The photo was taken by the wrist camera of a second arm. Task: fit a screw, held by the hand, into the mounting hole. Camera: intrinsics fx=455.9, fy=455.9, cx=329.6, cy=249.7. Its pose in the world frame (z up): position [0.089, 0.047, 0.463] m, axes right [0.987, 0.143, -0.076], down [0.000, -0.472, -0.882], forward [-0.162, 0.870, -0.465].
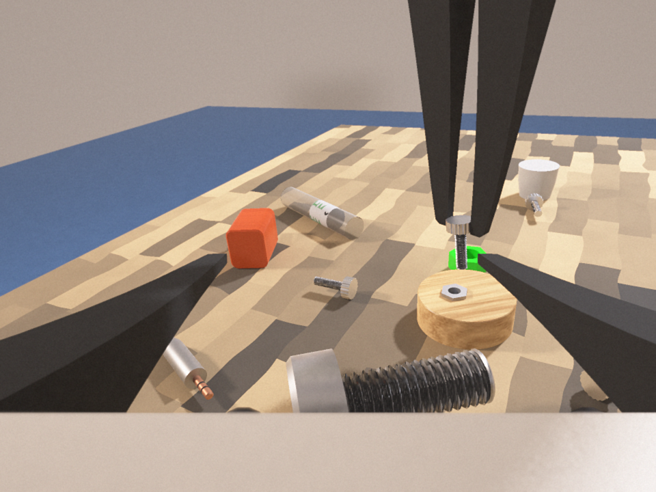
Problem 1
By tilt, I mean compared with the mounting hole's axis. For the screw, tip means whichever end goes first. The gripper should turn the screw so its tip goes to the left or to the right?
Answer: So the tip goes to the left.
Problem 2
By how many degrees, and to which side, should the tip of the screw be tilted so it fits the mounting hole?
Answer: 5° to the left
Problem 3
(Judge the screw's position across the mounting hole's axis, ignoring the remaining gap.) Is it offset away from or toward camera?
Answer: Toward
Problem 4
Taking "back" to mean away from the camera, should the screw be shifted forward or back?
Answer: back
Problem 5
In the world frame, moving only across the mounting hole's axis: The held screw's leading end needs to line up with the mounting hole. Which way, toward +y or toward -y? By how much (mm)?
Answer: 3.4 mm +y
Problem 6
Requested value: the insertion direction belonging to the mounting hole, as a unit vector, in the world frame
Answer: [0.00, 0.00, -1.00]
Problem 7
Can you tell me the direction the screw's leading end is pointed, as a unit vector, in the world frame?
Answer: [0.08, -0.08, -0.99]
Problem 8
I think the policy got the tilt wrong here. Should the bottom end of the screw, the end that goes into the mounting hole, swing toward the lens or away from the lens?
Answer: away
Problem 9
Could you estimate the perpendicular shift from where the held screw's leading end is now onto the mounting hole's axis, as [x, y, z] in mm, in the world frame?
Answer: [-2.3, 3.4, 0.0]
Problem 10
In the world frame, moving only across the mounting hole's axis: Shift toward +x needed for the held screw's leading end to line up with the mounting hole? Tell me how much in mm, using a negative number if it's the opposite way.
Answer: -2.3
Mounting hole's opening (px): (454, 290)
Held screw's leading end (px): (461, 267)
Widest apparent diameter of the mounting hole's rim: 13 px
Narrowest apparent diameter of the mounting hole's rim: 7 px
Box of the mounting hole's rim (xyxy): [447, 287, 460, 294]
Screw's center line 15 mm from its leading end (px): (460, 237)
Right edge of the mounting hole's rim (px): (460, 291)
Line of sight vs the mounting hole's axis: 57 degrees
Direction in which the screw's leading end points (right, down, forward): [0.15, 0.91, 0.38]
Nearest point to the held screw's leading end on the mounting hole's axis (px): (455, 264)
